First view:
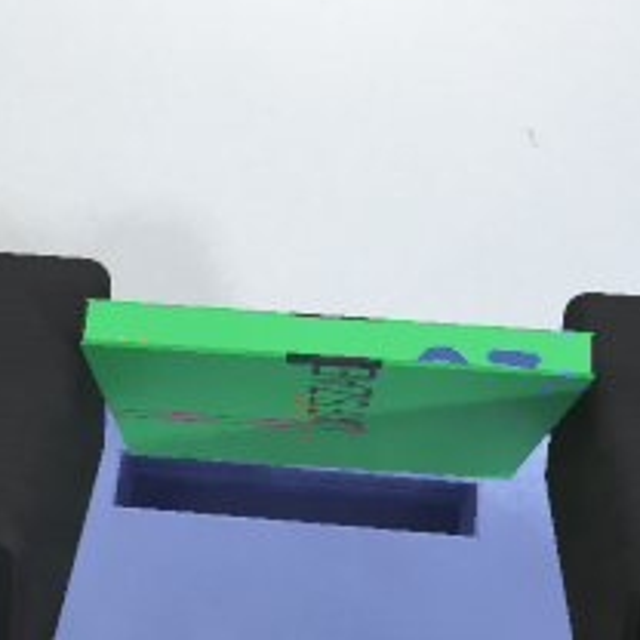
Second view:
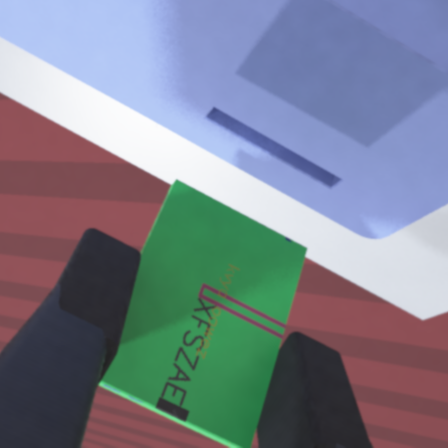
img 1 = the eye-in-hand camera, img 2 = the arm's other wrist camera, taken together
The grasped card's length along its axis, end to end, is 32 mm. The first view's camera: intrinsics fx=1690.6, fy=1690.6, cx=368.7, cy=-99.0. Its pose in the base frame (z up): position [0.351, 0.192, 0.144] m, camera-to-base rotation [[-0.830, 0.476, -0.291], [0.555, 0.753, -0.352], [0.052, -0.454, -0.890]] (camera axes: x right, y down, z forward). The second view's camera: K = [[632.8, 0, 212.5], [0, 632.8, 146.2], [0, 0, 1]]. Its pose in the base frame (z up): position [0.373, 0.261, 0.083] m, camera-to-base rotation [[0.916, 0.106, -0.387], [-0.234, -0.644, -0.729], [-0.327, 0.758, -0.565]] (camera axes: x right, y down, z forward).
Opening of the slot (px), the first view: [297, 494]
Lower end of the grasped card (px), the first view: [321, 450]
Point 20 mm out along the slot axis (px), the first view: [301, 447]
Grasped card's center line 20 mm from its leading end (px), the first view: [331, 388]
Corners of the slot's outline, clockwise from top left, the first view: [120, 452], [477, 482], [475, 536], [113, 505]
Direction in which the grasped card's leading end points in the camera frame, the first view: [-0.05, 0.45, 0.89]
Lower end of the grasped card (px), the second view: [240, 215]
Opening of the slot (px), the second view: [273, 149]
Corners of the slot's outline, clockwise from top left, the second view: [213, 107], [342, 180], [330, 188], [205, 118]
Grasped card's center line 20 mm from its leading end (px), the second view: [198, 331]
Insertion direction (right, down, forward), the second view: [0.33, -0.76, 0.56]
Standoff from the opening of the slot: 14.2 mm
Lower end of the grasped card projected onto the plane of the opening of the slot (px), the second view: [265, 147]
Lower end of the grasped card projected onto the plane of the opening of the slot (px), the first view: [316, 483]
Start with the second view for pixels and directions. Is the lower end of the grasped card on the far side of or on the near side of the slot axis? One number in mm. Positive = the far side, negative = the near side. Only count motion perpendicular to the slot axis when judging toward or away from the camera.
+0.4
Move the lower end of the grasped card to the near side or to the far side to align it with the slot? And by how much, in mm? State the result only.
Near side, 0.4 mm
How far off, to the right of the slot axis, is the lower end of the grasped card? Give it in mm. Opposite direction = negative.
-1.4
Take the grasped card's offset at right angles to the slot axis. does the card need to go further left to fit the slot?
no
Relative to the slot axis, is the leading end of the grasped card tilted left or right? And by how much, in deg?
0°
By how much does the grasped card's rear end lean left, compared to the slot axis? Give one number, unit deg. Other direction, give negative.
0
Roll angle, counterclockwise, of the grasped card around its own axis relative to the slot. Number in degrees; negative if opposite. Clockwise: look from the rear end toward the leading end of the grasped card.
+1
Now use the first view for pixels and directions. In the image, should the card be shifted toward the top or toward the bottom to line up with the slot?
Toward the bottom
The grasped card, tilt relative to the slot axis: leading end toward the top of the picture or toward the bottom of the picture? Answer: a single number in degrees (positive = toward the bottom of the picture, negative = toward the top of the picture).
0
